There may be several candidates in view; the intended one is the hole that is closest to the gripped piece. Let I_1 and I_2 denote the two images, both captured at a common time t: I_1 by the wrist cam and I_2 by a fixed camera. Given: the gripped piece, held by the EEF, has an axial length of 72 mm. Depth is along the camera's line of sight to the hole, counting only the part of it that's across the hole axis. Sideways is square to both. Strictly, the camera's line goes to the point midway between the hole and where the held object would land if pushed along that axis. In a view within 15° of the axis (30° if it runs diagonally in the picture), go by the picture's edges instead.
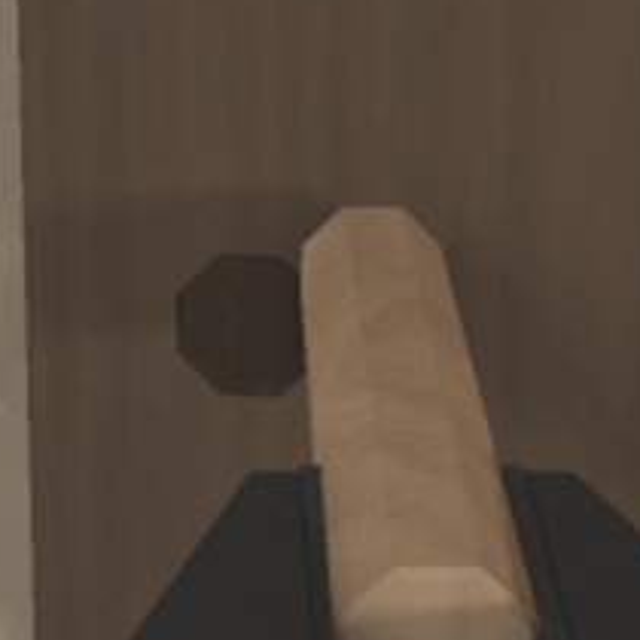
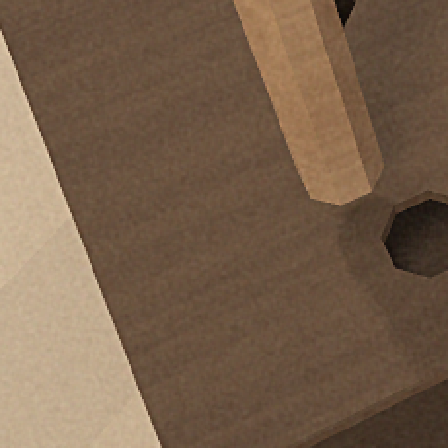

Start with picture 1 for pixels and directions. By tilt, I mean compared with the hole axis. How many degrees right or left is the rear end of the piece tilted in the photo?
8° right.

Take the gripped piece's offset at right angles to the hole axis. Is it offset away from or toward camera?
Toward

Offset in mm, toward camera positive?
11.1 mm

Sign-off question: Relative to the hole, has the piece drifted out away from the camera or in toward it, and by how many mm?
In toward the camera, 11.1 mm

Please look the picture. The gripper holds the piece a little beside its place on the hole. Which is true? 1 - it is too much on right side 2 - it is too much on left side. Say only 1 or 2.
1
